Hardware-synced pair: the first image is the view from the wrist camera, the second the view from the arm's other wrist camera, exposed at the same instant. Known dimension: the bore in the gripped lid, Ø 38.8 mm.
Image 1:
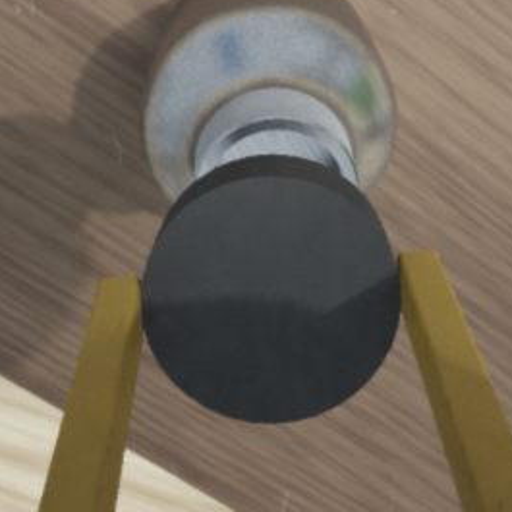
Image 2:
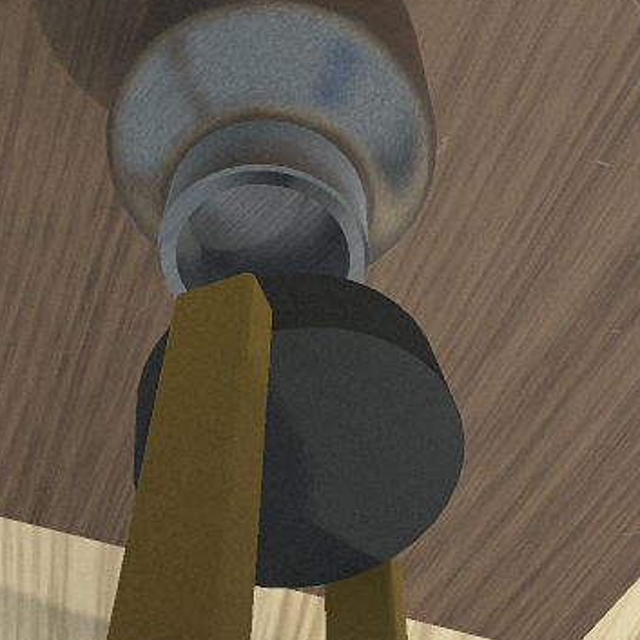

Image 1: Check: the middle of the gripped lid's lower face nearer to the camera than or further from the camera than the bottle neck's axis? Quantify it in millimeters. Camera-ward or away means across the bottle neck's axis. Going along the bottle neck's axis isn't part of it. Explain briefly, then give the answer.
Image 1: leading end at [272, 269], bottle neck at [276, 193]
Image 2: leading end at [290, 404], bottle neck at [262, 260]
Let g be the gap along the axis, d the offset away from image 1's camera, and s the offset to the right in image 1
s ≈ -2.2 mm
In image 1 it looks 12.9 mm out along the axis: 0.45 g + 0.89 d + 0.01 s = 12.9
In image 2 it looks 5.4 mm across the axis (right is positive): -0.88 d + 0.47 s = 5.4
Solving: g = 43.2 mm, d = -7.3 mm
=> Nearer, 7.3 mm
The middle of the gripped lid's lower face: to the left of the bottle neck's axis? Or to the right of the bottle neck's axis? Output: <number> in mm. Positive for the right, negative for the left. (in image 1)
-2.2
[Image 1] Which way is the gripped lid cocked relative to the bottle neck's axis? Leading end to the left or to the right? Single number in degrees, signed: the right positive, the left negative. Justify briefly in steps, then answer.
Leading end at [272, 269]
10 mm back along its center line: [271, 293]
If it were straight, that would be at [274, 302]
The difference has a component of 2.5 px to the left
At about 6.13 px/mm, that's 2.5 / 6.13 = 0.4 mm
Its back end leans asin(0.4 / 10) = 2° that way, so its leading end points to the right
=> 2
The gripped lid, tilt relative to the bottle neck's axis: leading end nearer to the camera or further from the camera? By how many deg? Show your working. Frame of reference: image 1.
Leading end at [272, 269]
10 mm back along its center line: [271, 293]
If it were straight, that would be at [274, 302]
The difference has a component of 8.5 px nearer to the camera
At about 5.32 px/mm, that's 8.5 / 5.32 = 1.6 mm
Its back end leans asin(1.6 / 10) = 9° that way, so its leading end points further from the camera
=> Further, 9°
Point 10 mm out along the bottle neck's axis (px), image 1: [279, 214]
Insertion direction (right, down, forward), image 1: [-0.08, -0.30, 0.95]
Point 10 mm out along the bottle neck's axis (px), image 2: [260, 293]
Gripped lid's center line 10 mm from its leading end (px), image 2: [298, 450]
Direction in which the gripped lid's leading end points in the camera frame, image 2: [-0.13, -0.50, 0.86]
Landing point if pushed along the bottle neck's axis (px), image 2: [296, 238]
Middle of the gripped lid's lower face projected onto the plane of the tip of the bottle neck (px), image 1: [264, 164]
